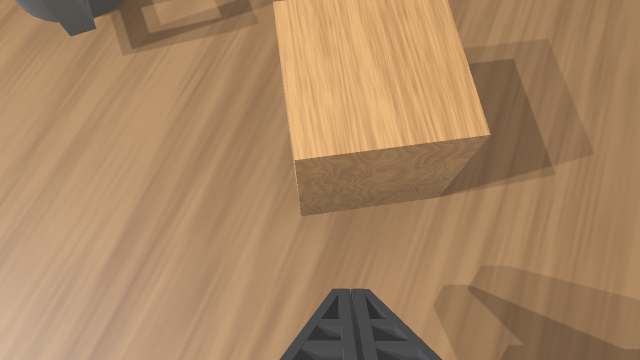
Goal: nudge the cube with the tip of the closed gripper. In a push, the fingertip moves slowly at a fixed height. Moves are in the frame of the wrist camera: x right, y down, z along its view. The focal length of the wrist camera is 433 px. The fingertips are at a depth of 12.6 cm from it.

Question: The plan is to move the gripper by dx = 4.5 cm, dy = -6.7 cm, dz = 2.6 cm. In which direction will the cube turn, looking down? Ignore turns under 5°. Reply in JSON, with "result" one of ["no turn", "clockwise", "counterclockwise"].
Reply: {"result": "counterclockwise"}

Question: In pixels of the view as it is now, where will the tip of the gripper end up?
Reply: (473, 90)

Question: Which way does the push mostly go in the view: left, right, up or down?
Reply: up

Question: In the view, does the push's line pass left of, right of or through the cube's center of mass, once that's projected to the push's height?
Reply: Right of it

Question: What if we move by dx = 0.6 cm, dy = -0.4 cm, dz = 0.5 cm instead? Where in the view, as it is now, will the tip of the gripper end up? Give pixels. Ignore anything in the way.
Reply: (368, 285)

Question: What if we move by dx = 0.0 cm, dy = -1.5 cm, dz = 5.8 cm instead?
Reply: (340, 228)

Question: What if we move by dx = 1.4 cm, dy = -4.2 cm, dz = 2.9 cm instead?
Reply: (383, 163)
